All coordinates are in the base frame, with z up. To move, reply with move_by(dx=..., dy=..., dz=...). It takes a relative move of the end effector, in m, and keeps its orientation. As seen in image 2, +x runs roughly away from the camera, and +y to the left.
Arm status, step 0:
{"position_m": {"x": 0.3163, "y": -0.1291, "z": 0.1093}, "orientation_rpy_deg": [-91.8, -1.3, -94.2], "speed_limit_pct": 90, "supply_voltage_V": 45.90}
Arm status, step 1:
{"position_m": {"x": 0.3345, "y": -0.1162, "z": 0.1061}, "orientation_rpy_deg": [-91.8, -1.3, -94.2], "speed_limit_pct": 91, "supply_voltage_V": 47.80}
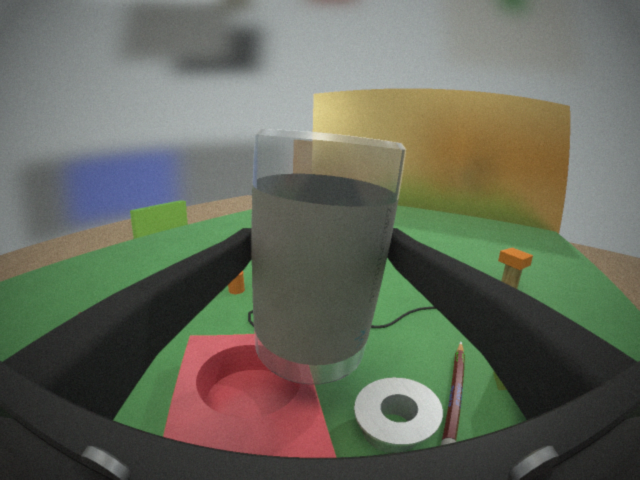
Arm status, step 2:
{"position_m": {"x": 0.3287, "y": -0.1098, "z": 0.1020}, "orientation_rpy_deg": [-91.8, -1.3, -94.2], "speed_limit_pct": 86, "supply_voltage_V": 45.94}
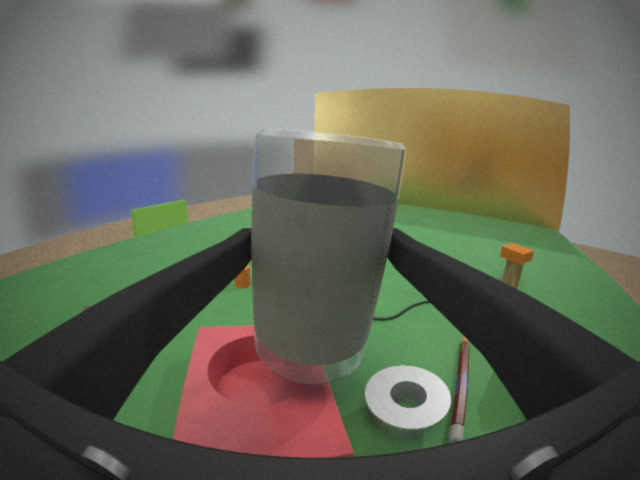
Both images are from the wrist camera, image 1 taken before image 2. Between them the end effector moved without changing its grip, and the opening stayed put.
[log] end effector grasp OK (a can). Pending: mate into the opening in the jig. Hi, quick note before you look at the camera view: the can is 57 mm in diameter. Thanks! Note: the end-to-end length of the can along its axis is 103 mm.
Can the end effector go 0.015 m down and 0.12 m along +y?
move_by(dx=0.0000, dy=0.1200, dz=-0.0150)

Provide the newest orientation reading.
[-91.8, -1.3, -94.2]
